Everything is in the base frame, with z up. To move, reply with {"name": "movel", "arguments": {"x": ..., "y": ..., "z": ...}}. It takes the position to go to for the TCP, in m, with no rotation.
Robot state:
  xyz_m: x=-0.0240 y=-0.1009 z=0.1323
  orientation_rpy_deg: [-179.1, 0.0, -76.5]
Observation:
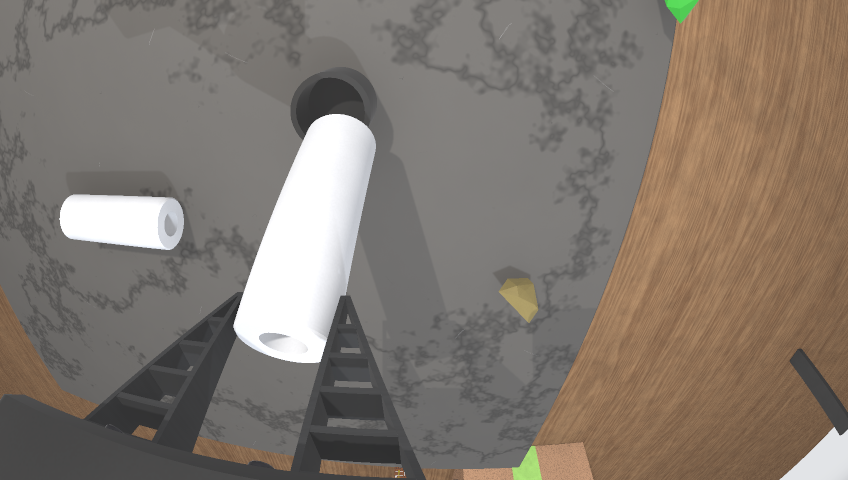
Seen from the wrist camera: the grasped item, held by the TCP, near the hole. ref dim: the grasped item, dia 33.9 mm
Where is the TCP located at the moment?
x=-0.0240 y=-0.1009 z=0.1323
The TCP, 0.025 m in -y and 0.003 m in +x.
{"name": "movel", "arguments": {"x": -0.0210, "y": -0.1259, "z": 0.1323}}
